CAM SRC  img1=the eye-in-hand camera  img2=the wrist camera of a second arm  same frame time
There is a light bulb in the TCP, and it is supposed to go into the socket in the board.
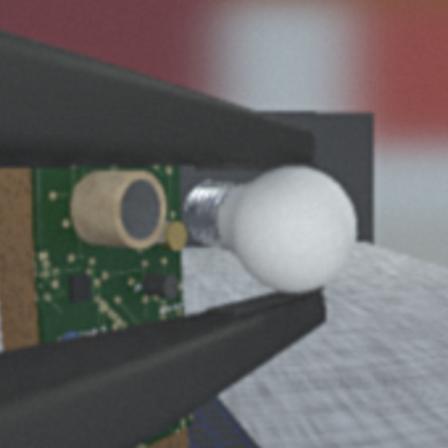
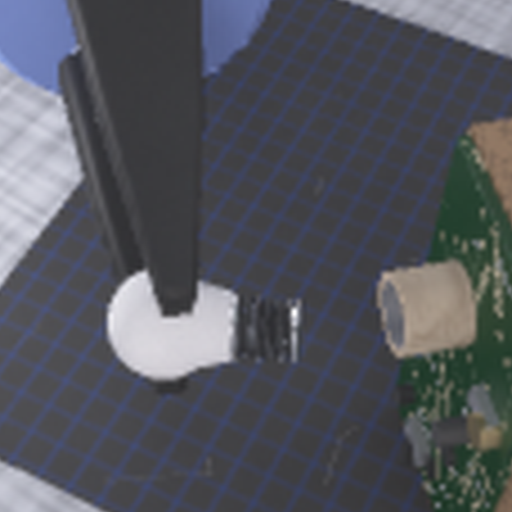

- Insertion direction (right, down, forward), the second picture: [0.98, -0.17, 0.13]
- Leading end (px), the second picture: (300, 331)
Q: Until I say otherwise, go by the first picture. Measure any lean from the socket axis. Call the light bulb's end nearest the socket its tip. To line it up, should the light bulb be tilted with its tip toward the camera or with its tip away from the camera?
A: Tilt it 19° with its tip toward the camera.
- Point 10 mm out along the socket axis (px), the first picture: (172, 210)
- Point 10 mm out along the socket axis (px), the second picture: (347, 322)
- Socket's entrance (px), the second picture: (393, 314)
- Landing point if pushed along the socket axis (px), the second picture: (393, 314)
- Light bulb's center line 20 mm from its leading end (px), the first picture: (264, 223)
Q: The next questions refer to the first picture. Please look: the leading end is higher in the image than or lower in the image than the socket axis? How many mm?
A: 0 mm
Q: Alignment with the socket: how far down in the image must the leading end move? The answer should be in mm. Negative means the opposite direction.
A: 0
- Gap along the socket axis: 20 mm
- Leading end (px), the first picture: (208, 212)
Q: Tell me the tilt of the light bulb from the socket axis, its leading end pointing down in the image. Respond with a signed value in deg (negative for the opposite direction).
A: -5
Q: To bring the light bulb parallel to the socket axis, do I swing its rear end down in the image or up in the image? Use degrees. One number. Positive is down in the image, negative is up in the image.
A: -5
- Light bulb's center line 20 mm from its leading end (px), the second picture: (205, 325)
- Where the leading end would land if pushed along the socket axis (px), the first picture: (140, 209)
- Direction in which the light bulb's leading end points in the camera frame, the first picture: [-0.75, -0.08, 0.65]
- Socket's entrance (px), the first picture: (141, 209)
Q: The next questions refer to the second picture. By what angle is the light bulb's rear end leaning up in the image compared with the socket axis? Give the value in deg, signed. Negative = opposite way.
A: 13
